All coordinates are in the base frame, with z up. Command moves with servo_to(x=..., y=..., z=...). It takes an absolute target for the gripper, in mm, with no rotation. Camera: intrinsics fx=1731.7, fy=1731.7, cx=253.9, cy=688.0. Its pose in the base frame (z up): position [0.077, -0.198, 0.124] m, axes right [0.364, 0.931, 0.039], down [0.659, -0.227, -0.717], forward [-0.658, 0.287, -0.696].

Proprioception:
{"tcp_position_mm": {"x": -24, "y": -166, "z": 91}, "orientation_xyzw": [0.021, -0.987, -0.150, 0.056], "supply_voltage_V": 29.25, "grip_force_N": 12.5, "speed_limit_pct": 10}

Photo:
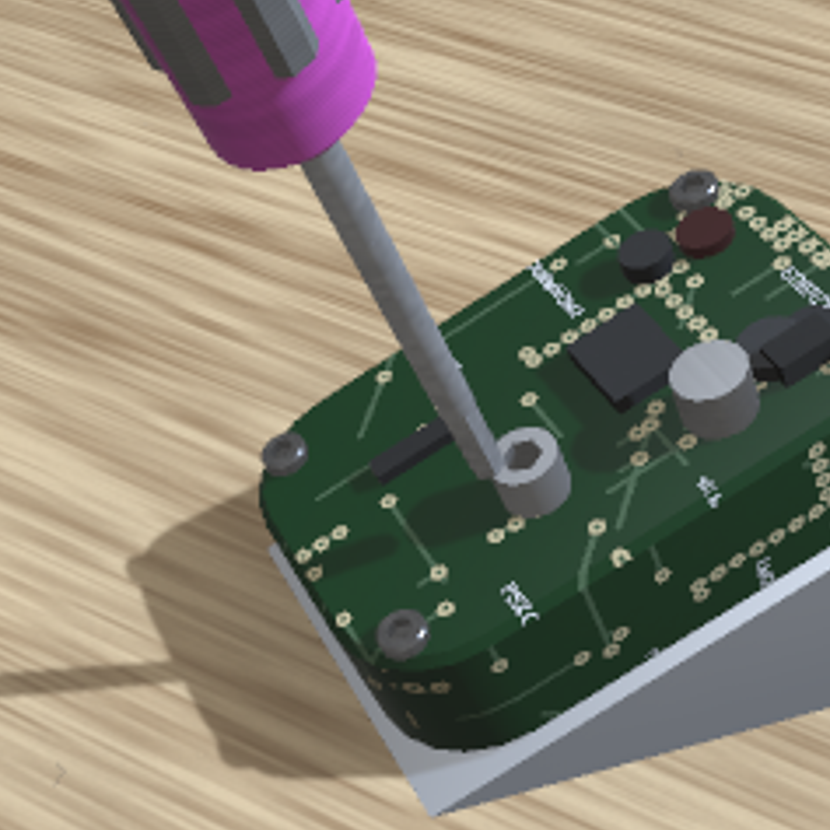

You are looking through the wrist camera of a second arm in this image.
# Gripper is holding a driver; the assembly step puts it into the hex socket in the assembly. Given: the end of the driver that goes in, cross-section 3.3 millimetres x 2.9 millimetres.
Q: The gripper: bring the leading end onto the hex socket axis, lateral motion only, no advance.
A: servo_to(x=-24, y=-163, z=92)

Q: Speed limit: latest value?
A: 10%
